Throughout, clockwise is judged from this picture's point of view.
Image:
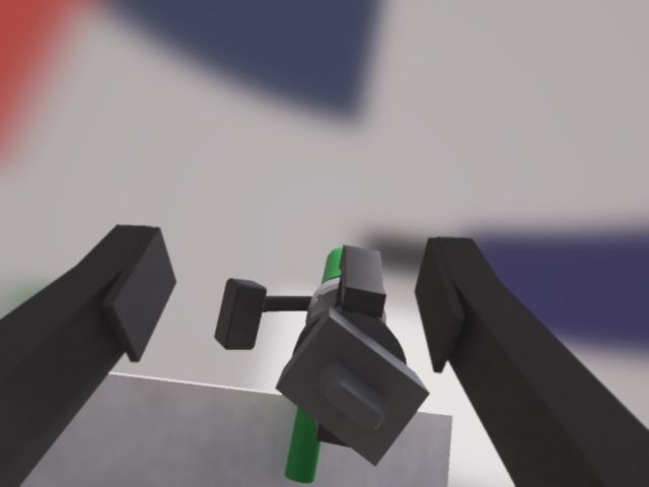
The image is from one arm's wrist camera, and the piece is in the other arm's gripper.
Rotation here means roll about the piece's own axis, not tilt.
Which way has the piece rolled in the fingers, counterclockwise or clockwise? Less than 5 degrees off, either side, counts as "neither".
Clockwise
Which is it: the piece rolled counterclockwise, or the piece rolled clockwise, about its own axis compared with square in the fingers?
Clockwise
